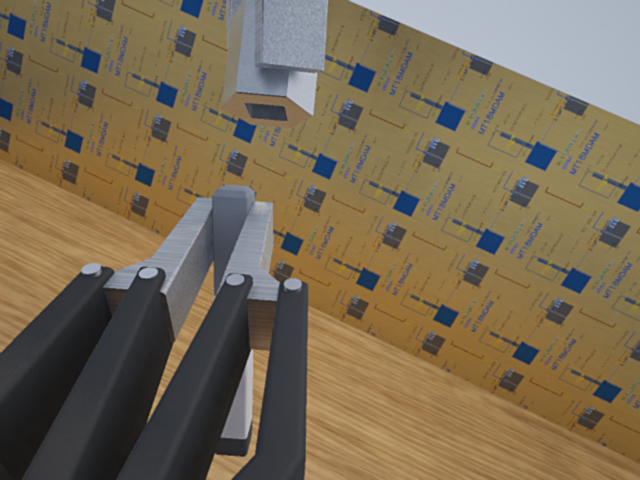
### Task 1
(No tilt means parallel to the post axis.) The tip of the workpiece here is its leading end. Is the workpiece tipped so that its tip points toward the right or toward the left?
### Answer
Its tip points toward the left.
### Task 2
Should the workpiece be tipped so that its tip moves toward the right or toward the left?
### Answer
Its tip should move toward the right.
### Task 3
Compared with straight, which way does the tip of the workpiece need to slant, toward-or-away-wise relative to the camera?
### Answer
Away from the camera
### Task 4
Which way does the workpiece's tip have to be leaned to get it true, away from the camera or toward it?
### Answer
Away
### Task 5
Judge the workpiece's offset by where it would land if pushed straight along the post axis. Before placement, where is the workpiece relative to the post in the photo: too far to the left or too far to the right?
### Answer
It's too far to the right.
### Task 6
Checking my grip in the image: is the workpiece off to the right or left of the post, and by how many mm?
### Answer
Right, 10.9 mm
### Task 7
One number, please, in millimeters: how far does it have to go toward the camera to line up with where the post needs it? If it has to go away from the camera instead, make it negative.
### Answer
-3.0 mm
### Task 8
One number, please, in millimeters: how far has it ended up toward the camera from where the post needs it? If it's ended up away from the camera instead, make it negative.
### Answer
+3.0 mm
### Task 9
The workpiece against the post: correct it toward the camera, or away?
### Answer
away
